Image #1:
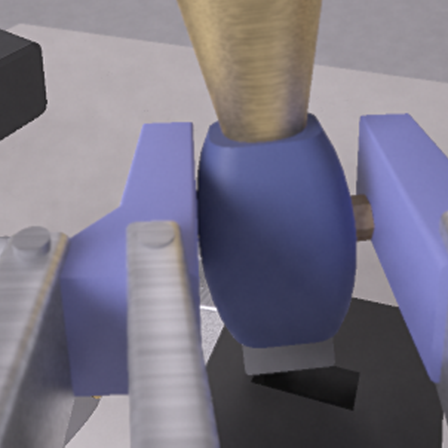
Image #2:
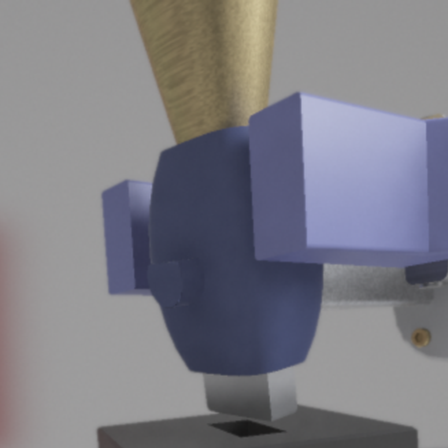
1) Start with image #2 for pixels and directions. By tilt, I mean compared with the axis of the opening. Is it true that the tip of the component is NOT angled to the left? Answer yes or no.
yes
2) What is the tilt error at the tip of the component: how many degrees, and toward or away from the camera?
7° away from the camera
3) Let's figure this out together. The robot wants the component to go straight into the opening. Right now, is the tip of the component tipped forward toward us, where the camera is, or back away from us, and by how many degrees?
Back away from us, 7 degrees.
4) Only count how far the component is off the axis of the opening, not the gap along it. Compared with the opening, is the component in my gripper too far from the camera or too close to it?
It's too close to the camera.
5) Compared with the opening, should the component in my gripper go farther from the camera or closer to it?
It should go farther from the camera.
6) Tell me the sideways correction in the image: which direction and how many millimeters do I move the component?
Left, 1 mm
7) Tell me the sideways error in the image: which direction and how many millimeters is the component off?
Right, 1 mm
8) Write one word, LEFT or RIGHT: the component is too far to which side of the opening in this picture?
RIGHT
